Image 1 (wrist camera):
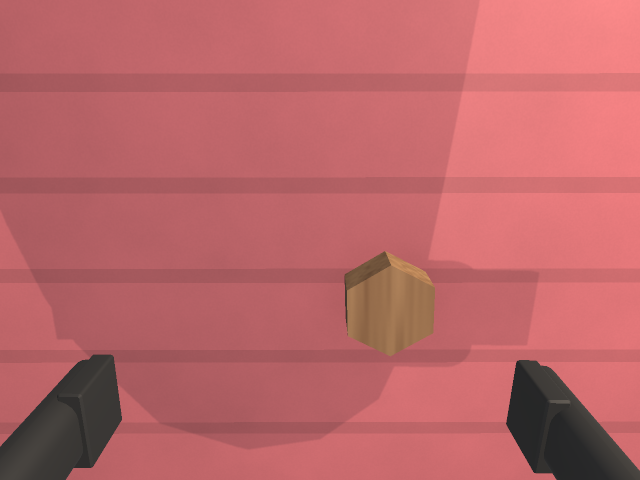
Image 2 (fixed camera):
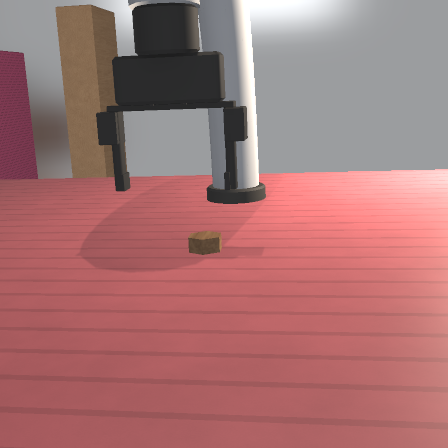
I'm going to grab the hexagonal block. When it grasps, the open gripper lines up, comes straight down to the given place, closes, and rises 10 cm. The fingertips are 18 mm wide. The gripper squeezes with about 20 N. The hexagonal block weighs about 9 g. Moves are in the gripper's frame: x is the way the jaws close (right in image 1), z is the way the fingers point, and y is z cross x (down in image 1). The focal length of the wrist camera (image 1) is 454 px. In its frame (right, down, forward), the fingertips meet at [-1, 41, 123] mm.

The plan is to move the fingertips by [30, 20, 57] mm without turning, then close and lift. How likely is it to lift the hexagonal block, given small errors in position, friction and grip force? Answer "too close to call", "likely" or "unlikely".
too close to call
